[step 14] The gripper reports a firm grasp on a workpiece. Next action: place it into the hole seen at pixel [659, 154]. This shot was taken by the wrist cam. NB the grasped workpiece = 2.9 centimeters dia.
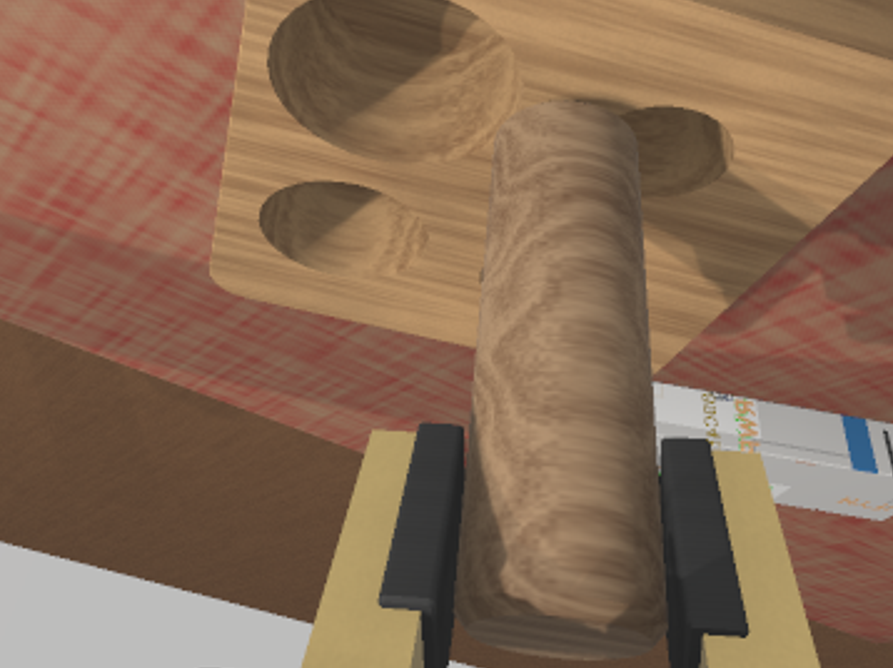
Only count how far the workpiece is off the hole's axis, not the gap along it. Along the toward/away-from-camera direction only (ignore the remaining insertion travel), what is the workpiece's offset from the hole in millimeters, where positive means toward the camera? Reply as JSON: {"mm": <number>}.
{"mm": 10}
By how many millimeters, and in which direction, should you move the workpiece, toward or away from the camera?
10 mm away from the camera
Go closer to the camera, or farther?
Farther.
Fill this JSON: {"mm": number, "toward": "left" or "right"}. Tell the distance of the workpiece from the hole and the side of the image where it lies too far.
{"mm": 19, "toward": "left"}
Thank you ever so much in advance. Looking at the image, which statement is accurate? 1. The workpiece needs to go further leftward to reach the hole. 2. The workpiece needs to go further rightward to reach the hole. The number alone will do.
2
